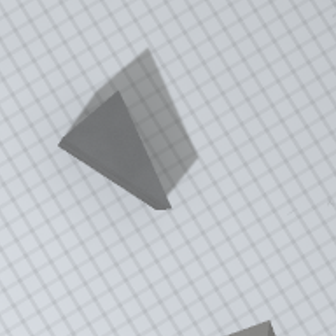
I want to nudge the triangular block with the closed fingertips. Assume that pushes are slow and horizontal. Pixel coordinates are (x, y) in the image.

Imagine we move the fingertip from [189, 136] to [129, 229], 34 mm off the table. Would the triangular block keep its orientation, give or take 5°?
No

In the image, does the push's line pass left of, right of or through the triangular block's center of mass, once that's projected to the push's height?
Right of it

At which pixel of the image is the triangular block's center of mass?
[112, 149]
